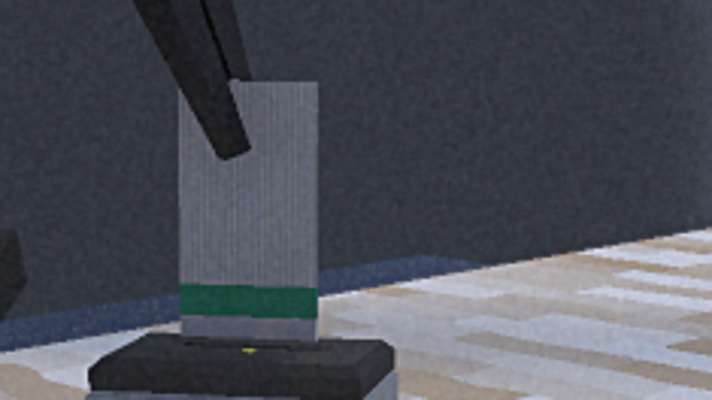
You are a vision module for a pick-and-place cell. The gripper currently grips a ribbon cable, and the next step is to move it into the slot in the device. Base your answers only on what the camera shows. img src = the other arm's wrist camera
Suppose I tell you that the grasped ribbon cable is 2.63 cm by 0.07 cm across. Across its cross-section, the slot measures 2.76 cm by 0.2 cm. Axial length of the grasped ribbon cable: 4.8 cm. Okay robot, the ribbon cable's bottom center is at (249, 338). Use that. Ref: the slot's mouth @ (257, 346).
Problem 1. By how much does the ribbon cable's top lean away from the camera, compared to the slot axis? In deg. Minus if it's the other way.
0
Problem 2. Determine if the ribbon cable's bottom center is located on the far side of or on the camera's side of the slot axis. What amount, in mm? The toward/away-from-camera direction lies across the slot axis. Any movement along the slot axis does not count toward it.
Can't tell exactly from this view: probably between 2 mm to the camera's side and 9 mm to the far side. A closer look or another angle would help.
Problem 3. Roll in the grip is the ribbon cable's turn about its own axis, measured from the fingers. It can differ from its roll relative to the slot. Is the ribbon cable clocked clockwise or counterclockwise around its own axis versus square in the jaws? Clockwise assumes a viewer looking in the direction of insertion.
Counterclockwise
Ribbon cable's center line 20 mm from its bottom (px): (248, 232)
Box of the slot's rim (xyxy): [183, 342, 330, 350]
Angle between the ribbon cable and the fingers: 22°
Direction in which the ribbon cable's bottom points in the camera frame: [-0.01, 1.00, 0.08]
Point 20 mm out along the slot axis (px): (256, 239)
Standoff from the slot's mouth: 1 mm
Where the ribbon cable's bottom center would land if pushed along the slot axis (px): (249, 343)
